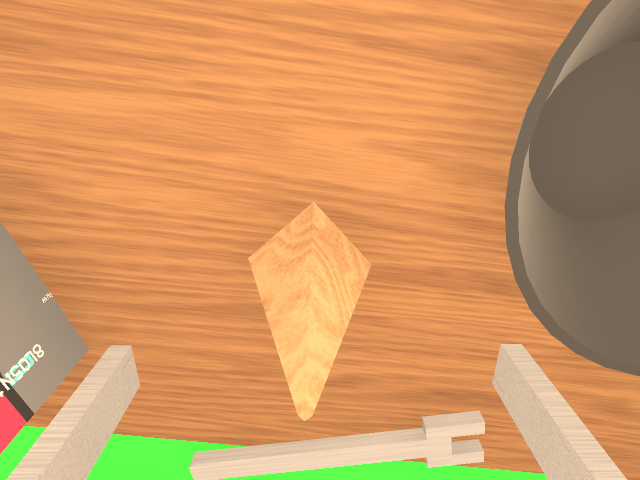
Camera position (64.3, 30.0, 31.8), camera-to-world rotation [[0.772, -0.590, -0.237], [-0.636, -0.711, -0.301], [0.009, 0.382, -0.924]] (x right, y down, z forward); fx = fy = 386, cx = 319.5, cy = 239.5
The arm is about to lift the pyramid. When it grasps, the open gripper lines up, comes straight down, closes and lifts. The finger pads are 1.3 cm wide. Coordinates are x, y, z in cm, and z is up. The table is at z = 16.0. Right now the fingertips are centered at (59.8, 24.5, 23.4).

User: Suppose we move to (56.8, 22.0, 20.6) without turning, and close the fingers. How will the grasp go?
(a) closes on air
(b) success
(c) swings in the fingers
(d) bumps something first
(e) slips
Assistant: a

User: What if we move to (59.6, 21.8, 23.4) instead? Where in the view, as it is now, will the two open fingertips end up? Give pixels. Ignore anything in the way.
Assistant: (205, 423) and (534, 420)

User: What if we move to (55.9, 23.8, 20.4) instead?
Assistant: (118, 374) and (379, 373)

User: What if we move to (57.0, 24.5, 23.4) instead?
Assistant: (74, 411) and (410, 409)

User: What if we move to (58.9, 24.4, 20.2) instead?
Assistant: (162, 317) and (435, 316)

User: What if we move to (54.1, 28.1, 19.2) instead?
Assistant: (12, 308) and (269, 307)

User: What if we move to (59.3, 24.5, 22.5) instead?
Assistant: (139, 351) and (466, 349)

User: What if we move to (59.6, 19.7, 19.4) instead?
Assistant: (269, 372) and (507, 371)
